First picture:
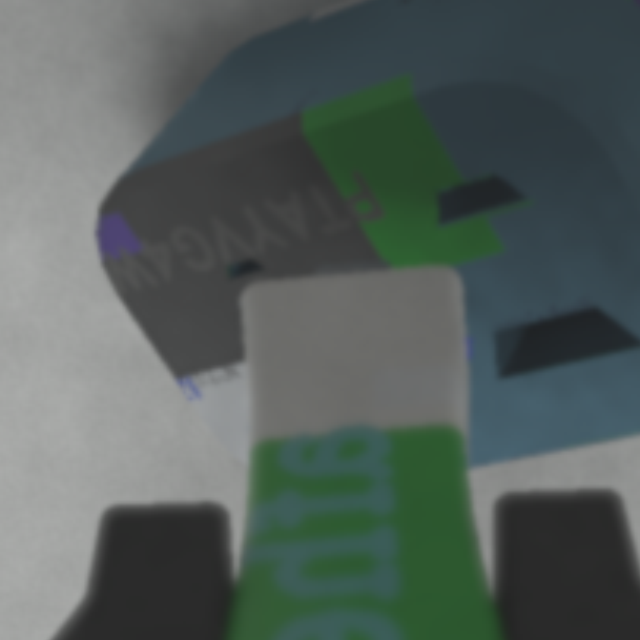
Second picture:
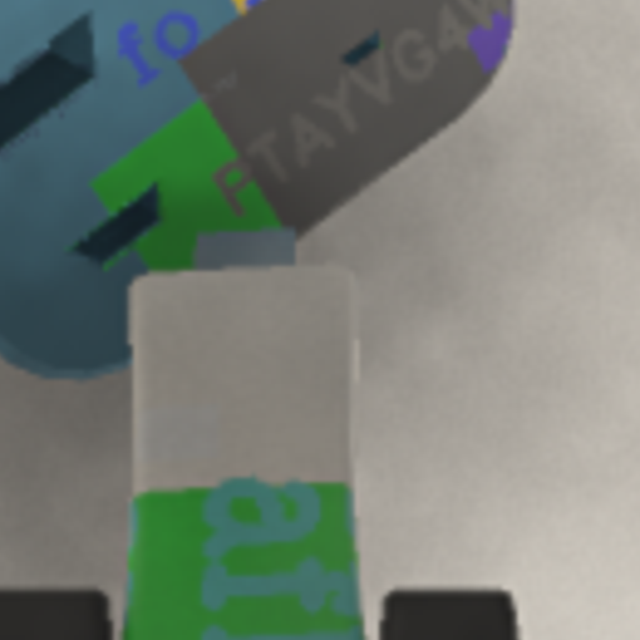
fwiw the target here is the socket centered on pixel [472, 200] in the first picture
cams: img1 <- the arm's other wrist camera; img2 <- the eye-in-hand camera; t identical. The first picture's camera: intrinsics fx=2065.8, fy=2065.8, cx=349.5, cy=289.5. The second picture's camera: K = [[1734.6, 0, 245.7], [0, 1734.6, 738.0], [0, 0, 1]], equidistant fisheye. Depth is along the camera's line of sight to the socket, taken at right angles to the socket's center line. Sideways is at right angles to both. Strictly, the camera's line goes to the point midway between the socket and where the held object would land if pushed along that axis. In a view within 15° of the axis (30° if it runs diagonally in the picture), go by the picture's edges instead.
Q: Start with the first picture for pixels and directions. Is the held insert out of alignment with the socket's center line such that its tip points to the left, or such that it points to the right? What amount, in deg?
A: left, 14°
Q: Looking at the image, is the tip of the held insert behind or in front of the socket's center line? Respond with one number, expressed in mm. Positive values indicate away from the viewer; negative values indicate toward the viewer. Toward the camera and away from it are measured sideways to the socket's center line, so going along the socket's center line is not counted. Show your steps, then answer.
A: The first picture: tip at [353, 273], socket at [472, 200]
The second picture: tip at [246, 240], socket at [124, 229]
Let g be the gap along the axis, d the offset away from the first picture's camera, and s the offset to the right in the first picture
s ≈ -4.6 mm
In the first picture it looks 9.7 mm out along the axis: 0.65 g + 0.76 d + 0.02 s = 9.7
In the second picture it looks -4.8 mm across the axis (down is positive): -0.96 d + 0.27 s = -4.8
Solving: g = 10.7 mm, d = 3.7 mm
Answer: +3.7
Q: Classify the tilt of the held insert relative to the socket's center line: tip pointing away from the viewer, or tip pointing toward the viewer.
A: away
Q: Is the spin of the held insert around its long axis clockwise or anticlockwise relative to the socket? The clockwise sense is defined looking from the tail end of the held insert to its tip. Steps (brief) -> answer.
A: Across its tip, its midline runs from [307, 277] to [400, 269]
Matched to the socket, that would run from [313, 294] to [394, 251]
So it's rolled about 25° clockwise
Answer: clockwise
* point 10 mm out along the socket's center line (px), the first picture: [425, 273]
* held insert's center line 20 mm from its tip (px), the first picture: [357, 392]
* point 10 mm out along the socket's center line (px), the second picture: [172, 265]
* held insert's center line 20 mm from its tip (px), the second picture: [246, 401]
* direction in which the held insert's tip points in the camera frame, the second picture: [0.00, -0.75, 0.66]
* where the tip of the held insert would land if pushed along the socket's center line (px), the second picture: [191, 204]
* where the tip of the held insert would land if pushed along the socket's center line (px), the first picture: [405, 198]
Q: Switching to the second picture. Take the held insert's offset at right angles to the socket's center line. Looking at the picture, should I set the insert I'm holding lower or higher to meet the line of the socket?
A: lower
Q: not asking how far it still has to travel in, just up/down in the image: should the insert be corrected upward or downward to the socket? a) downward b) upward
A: a
